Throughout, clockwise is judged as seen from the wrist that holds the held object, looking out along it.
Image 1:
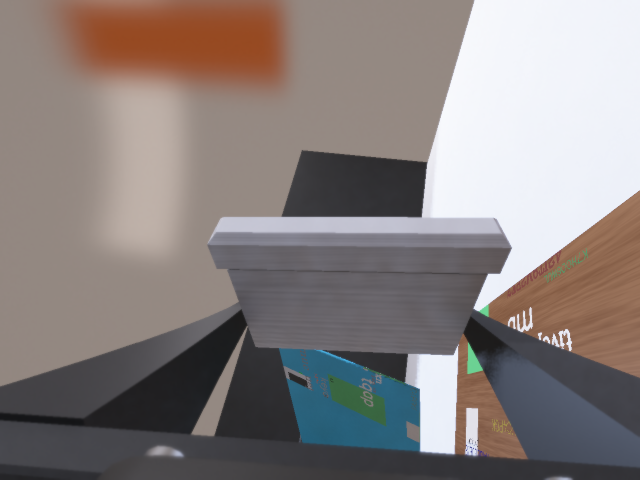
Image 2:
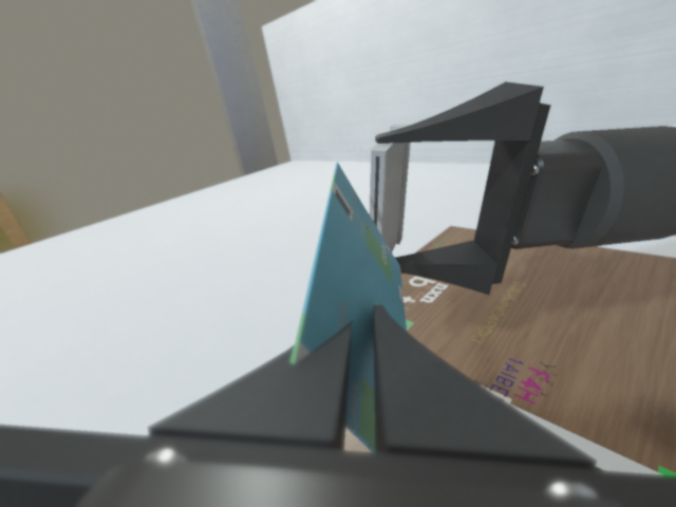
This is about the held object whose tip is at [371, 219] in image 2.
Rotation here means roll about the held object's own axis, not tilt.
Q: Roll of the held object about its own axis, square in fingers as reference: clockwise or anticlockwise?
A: anticlockwise
